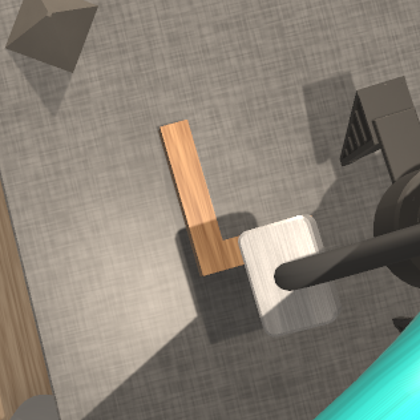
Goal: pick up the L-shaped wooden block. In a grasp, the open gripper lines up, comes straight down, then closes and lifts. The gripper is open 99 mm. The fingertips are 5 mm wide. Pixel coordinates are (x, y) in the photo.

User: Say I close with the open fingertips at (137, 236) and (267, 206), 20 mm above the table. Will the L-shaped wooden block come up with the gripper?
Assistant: Yes.
